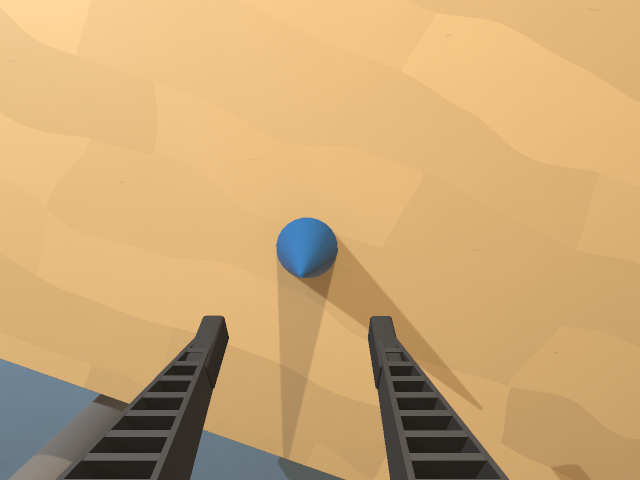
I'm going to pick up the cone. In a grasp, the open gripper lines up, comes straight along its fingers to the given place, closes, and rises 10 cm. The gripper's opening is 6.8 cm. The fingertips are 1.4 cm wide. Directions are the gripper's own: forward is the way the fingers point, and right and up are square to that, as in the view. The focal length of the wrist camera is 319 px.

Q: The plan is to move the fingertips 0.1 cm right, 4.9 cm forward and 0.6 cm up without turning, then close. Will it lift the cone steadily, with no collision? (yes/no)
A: yes

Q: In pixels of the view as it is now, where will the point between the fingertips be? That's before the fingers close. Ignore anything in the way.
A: [303, 257]

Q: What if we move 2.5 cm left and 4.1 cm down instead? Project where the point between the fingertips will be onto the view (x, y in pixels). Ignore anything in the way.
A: [255, 377]

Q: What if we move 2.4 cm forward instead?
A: [300, 293]

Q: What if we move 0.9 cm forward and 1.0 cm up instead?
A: [298, 299]

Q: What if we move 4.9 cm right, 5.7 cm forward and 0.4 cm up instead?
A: [382, 252]
